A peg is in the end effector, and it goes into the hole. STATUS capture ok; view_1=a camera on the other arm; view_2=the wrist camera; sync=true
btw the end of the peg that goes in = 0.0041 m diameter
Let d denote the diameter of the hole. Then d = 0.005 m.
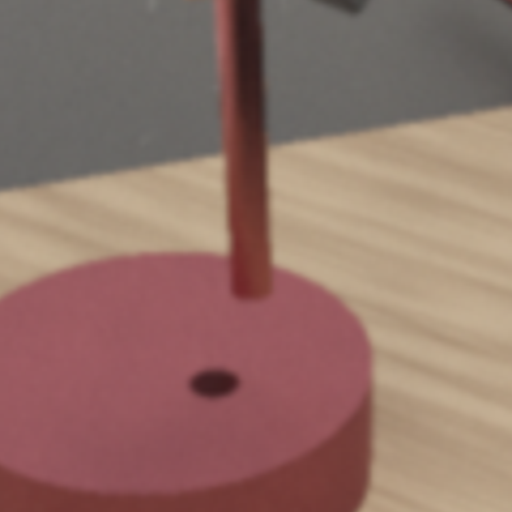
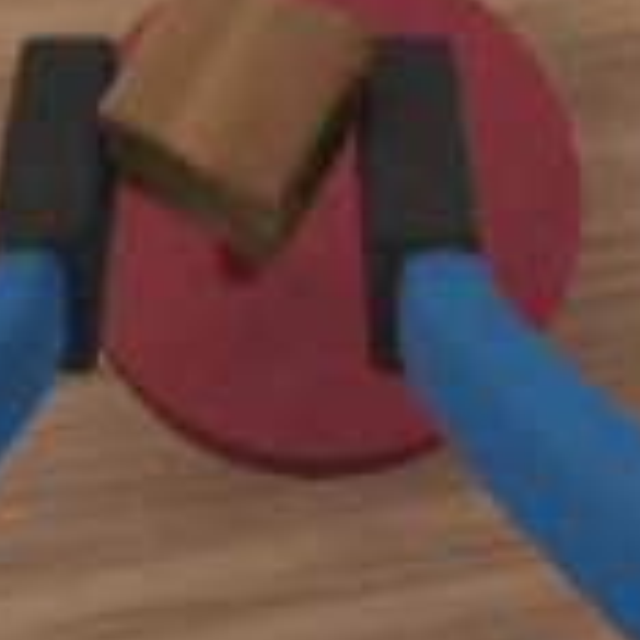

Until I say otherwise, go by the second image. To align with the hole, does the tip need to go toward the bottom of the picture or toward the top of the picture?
Up

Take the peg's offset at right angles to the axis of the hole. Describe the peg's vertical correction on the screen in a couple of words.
Move it up

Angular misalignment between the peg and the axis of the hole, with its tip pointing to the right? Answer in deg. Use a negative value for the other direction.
0
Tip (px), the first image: (252, 290)
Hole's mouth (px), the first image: (214, 383)
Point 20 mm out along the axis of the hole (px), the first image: (204, 192)
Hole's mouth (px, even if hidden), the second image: (238, 212)
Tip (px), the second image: (239, 258)
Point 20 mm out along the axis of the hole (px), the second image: (235, 145)
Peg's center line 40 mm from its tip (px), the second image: (238, 106)
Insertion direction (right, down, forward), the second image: [0.00, 0.31, 0.95]
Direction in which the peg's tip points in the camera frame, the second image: [-0.01, 0.32, 0.95]
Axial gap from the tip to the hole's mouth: 7.6 mm
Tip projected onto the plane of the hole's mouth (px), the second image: (240, 279)
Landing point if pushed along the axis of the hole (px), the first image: (254, 359)
